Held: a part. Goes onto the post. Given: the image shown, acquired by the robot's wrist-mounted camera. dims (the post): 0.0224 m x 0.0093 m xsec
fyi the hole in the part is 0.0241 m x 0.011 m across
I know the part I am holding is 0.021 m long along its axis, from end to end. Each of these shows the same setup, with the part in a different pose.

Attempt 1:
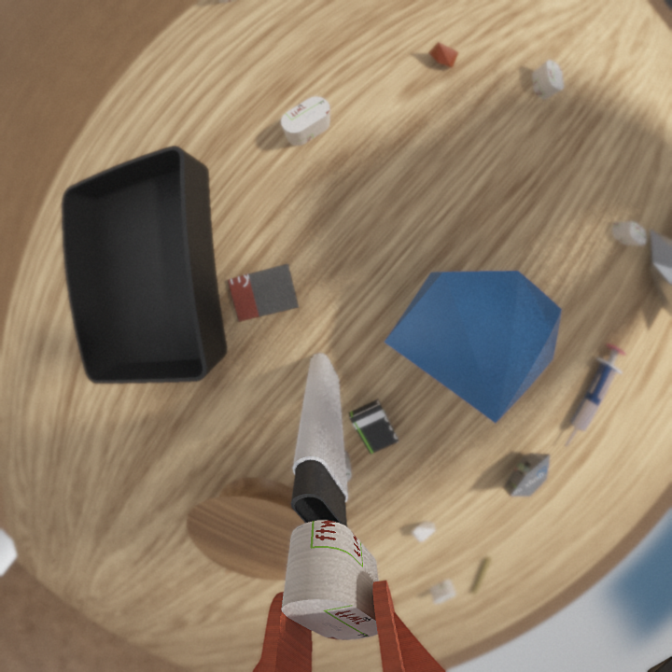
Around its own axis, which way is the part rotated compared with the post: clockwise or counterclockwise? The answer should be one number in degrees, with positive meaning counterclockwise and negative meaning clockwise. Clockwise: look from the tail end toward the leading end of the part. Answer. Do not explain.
1

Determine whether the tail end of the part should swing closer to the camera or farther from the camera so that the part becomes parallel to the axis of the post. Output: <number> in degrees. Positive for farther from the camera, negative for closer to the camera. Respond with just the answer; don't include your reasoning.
0

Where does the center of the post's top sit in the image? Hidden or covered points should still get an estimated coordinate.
(320, 519)

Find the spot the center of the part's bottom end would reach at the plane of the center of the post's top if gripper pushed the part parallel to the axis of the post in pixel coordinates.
(334, 519)

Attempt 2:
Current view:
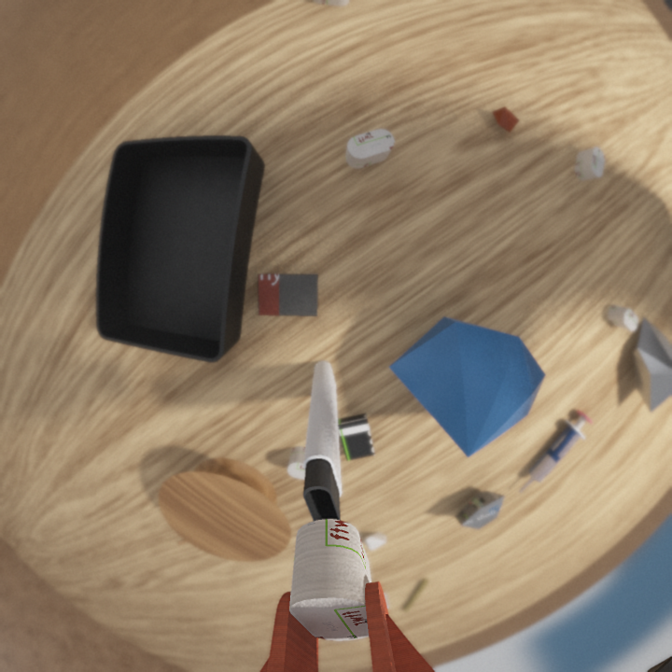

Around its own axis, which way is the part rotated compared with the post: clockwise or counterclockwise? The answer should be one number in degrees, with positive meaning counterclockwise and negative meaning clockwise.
1

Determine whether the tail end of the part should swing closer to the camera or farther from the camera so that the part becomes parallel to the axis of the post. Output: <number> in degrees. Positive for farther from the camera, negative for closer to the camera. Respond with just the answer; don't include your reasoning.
0

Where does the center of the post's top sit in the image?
(322, 509)

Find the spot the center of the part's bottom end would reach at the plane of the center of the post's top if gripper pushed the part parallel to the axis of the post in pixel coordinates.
(333, 487)

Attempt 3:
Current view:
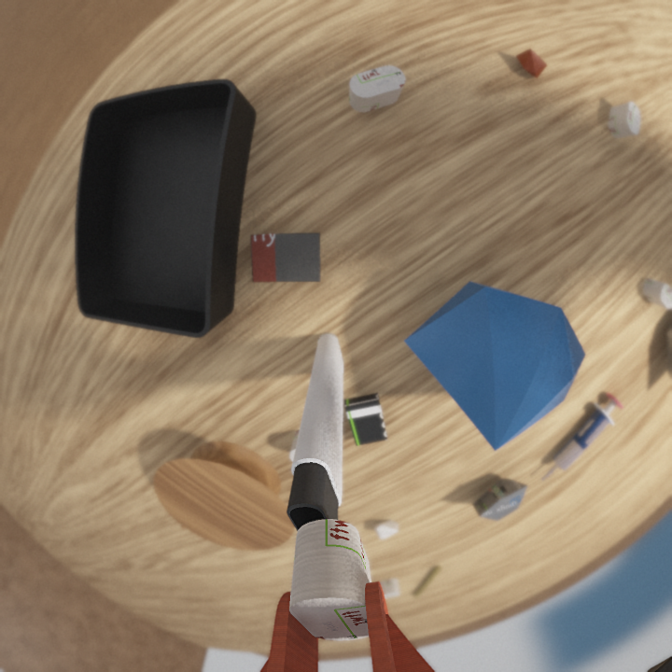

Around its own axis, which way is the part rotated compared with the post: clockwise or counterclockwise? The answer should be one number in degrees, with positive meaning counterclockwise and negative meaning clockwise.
0

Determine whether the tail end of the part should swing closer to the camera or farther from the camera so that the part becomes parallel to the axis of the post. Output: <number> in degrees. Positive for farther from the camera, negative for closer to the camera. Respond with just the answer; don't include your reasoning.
6

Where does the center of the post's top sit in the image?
(313, 528)

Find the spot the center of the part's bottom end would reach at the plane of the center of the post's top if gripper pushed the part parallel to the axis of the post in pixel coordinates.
(335, 533)
